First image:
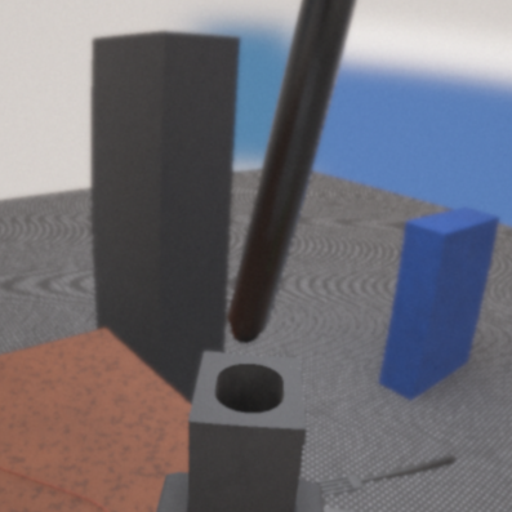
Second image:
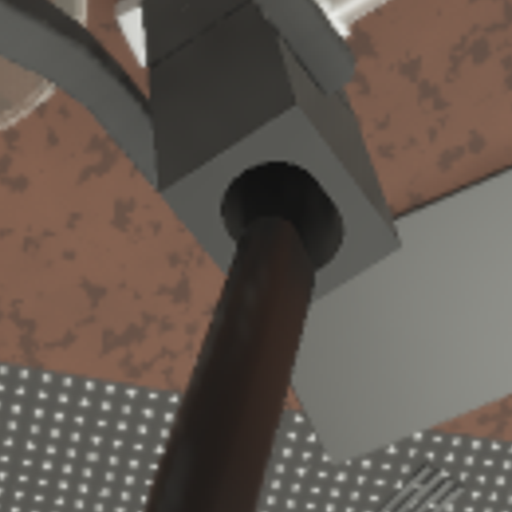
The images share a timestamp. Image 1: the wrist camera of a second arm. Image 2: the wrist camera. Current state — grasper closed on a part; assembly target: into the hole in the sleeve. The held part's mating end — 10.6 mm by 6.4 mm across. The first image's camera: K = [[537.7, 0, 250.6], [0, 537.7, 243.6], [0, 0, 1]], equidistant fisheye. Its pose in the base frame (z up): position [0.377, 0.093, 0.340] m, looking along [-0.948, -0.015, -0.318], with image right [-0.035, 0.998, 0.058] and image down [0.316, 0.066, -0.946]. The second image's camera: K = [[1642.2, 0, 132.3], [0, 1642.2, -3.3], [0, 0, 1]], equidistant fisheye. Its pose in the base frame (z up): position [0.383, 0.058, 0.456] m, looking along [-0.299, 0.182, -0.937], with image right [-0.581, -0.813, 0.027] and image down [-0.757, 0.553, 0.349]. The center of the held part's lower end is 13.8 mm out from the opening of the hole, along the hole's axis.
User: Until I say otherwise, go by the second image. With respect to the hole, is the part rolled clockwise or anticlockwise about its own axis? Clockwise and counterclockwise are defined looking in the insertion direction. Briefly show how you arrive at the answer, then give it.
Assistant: Across its leading end, its midline runs from (266, 249) to (299, 238)
Matched to the hole, that would run from (268, 252) to (297, 236)
So it's rolled about 10° clockwise
Final answer: Clockwise
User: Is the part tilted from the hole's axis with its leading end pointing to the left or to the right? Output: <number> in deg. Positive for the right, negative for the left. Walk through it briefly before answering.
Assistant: Leading end at (282, 244)
30 mm back along its center line: (241, 379)
If it were straight, that would be at (318, 400)
The difference has a component of 69.8 px to the left
At about 10.79 px/mm, that's 69.8 / 10.79 = 6.5 mm
Its tail end leans asin(6.5 / 30) = 13° that way, so its leading end points to the right
Final answer: 13
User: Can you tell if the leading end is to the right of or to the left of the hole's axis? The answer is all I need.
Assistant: Left
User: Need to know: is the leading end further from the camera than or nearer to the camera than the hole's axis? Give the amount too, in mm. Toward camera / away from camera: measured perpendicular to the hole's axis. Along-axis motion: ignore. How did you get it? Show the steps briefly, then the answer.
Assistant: The second image: leading end at (282, 244), hole at (282, 221)
The first image: leading end at (245, 331), hole at (249, 386)
Let g be the gap along the axis, d the offset away from the second image's camera, and s the offset to the right in the second image
s ≈ -0.6 mm
In the second image it looks 2.5 mm out along the axis: 0.49 g + 0.87 d = 2.5
In the first image it looks 8.9 mm out along the axis: 0.83 g + 0.51 d + 0.2 s = 8.9
Solving: g = 13.9 mm, d = -5.0 mm
Final answer: Nearer, 5.0 mm
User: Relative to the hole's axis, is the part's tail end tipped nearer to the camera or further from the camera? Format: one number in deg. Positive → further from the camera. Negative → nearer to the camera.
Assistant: -7
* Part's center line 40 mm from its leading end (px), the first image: (308, 88)
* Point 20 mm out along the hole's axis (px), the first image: (256, 285)
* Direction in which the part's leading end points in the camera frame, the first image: [-0.20, 0.85, 0.49]
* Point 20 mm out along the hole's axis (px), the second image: (303, 309)
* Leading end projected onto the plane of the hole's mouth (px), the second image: (269, 186)
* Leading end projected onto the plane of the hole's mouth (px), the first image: (241, 401)
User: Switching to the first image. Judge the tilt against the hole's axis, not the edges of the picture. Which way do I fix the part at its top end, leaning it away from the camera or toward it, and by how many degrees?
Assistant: Away from the camera, 11°
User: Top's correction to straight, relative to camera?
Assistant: 11° away from the camera.
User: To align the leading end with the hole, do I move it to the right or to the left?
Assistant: Right
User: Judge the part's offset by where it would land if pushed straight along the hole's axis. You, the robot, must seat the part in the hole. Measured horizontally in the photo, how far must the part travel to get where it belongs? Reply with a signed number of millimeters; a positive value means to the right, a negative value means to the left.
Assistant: +1.3 mm
